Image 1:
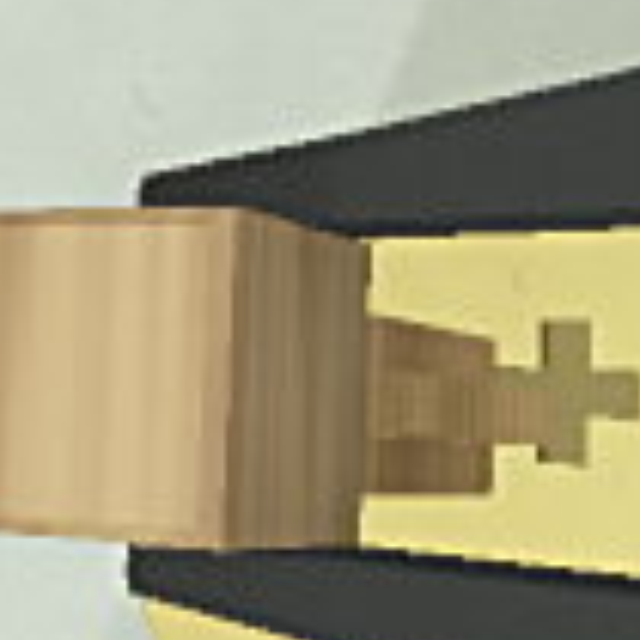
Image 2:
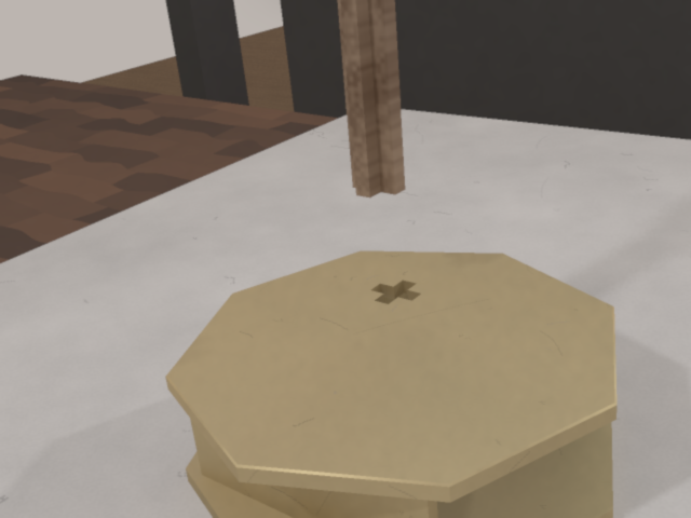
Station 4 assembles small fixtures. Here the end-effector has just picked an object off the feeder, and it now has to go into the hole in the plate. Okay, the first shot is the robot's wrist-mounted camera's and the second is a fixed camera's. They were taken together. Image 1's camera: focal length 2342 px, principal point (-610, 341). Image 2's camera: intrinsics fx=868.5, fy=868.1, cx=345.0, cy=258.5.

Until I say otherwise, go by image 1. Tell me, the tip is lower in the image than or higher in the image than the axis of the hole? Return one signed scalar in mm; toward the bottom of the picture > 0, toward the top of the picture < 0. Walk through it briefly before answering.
Tip at (467, 417), hole at (563, 392)
Gap along the axis ≈ 28.6 mm
Pushed straight in, it lands at (553, 418)
Its miss has a component of 25.4 px toward the bottom of the picture
Scale that way ≈ 11.17 px/mm
Offset = 25.4 / 11.17 = 2.3 mm
Final answer: 2.3
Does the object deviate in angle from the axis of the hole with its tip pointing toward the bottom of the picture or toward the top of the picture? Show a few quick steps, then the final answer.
Tip at (467, 417)
50 mm back along its center line: (258, 394)
If it were straight, that would be at (255, 415)
The difference has a component of 21.3 px toward the top of the picture
At about 15.74 px/mm, that's 21.3 / 15.74 = 1.4 mm
Its rear end leans asin(1.4 / 50) = 2° that way, so its tip points toward the bottom of the picture
Final answer: Down
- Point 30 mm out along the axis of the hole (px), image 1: (473, 388)
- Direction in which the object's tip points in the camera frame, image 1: [0.62, 0.05, 0.78]
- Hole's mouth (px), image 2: (395, 291)
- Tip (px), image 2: (378, 188)
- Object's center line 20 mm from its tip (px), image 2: (373, 106)
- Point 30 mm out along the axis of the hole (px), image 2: (386, 180)
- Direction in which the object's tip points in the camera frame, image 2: [0.08, 0.91, 0.40]
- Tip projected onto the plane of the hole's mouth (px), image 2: (388, 295)
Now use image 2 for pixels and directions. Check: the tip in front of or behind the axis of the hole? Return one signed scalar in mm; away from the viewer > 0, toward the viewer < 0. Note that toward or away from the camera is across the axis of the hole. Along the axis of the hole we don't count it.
-1.4
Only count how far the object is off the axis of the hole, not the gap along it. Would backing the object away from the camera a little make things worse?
No
